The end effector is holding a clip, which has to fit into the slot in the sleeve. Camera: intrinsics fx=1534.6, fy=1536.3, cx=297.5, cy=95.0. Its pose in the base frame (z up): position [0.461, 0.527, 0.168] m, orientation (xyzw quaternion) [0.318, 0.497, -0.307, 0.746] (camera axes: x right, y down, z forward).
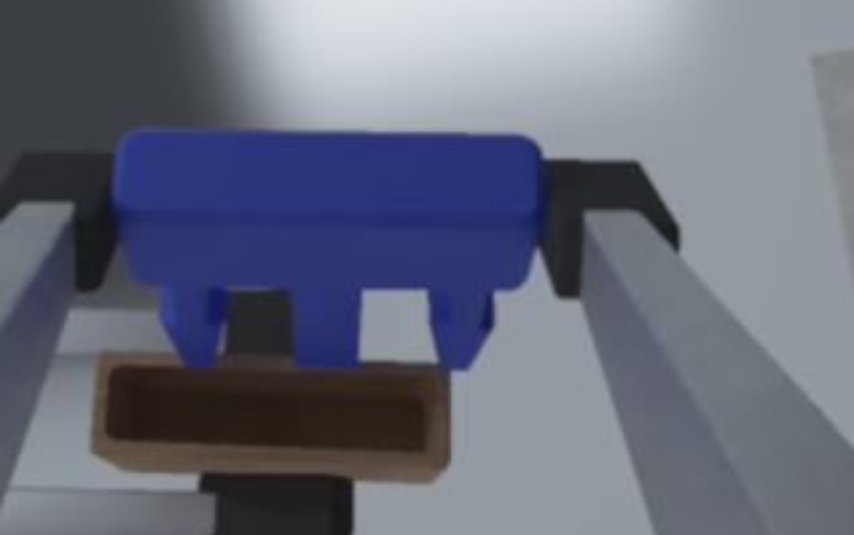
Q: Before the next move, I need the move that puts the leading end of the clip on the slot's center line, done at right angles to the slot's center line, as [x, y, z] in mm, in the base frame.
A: [2.4, 7.0, 6.4]
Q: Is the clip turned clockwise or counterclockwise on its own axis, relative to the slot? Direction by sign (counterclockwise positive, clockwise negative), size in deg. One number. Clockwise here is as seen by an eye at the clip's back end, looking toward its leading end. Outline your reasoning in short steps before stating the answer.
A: Across its leading end, its midline runs from [184, 336] to [469, 341]
Matched to the slot, that would run from [184, 334] to [469, 344]
So it's rolled about 1° counterclockwise
=> 1
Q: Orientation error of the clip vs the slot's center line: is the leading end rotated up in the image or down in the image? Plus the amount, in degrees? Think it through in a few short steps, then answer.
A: Leading end at [326, 339]
30 mm back along its center line: [328, 215]
If it were straight, that would be at [325, 289]
The difference has a component of 76.8 px up in the image
At about 10.36 px/mm, that's 76.8 / 10.36 = 7.4 mm
Its back end leans asin(7.4 / 30) = 14° that way, so its leading end points down in the image
=> down, 14°
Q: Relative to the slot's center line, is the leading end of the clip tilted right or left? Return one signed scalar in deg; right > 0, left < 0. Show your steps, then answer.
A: Leading end at [326, 339]
30 mm back along its center line: [328, 215]
If it were straight, that would be at [325, 289]
The difference has a component of 3.0 px right
At about 10.53 px/mm, that's 3.0 / 10.53 = 0.3 mm
Its back end leans asin(0.3 / 30) = 1° that way, so its leading end points left
=> -1
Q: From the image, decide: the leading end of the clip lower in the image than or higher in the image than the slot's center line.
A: higher
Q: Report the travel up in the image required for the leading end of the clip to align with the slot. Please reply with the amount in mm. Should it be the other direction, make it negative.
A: -7.5
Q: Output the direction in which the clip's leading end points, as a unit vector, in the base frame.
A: [0.88, -0.34, 0.34]
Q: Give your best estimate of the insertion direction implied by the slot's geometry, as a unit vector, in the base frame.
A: [0.76, -0.56, 0.32]
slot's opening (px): [270, 408]
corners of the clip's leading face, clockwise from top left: [185, 307], [468, 312], [470, 371], [182, 366]
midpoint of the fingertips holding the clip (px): [328, 190]
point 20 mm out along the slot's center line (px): [263, 385]
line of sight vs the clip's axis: 23°
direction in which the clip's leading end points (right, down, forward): [0.01, 0.53, 0.85]
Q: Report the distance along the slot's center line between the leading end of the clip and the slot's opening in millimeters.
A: Can't tell exactly when looking along the axis: about 0 to 16 mm. A look from the side would help.
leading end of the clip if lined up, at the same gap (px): [270, 407]
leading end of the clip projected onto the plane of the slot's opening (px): [326, 340]
